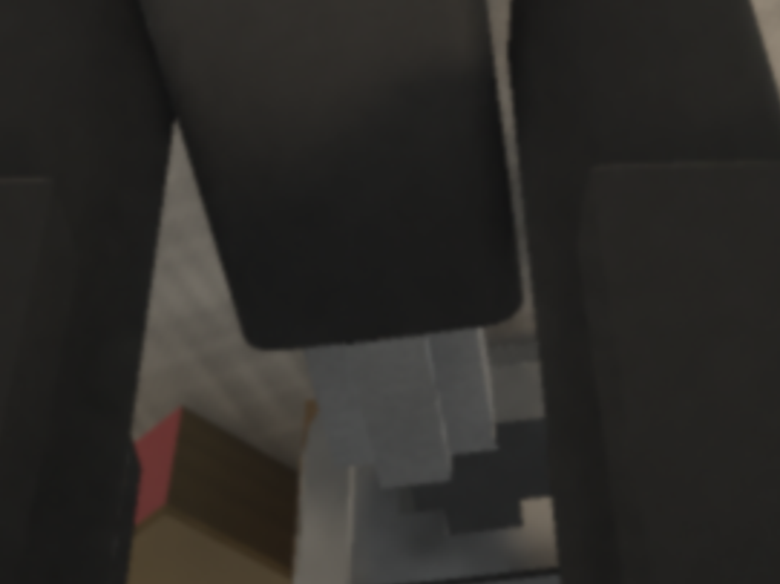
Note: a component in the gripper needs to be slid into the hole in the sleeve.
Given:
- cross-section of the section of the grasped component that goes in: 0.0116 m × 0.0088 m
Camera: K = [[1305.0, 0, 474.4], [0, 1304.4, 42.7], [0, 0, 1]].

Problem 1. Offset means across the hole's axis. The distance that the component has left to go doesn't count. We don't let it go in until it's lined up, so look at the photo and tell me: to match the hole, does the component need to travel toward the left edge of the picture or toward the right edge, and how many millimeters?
Toward the right edge, 4.2 mm

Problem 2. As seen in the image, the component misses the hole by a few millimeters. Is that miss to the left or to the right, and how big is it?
To the left, 4.2 mm

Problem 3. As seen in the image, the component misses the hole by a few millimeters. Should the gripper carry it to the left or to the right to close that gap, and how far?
To the right, 4.2 mm

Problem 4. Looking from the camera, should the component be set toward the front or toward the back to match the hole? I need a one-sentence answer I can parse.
It should be set toward the front.

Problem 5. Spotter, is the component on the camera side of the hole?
No
